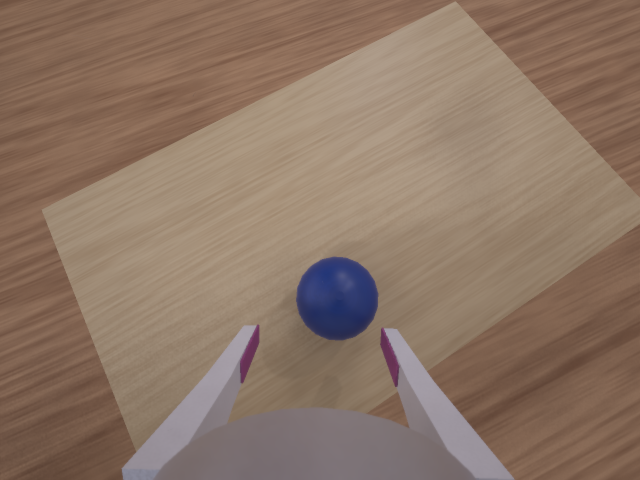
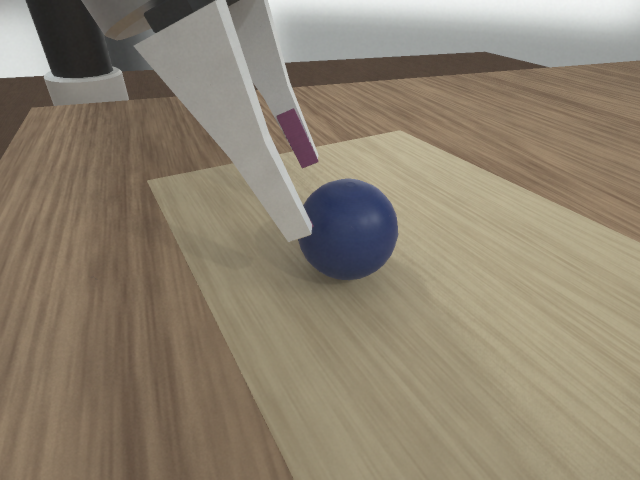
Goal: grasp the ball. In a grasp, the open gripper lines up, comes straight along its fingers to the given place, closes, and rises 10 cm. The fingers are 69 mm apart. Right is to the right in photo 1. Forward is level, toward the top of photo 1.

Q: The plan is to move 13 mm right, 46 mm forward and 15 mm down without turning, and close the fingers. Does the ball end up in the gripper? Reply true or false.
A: false

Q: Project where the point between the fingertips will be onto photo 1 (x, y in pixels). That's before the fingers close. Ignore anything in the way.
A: (340, 259)

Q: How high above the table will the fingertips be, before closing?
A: 25 mm

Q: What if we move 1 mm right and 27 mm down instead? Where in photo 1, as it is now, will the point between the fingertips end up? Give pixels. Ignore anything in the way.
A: (322, 330)

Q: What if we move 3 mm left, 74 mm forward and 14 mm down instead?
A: (315, 218)

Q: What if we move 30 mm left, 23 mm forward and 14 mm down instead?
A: (273, 294)

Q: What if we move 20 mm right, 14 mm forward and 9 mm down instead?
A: (352, 308)

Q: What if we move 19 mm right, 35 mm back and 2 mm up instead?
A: (356, 405)

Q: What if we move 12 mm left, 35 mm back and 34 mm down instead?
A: (301, 385)
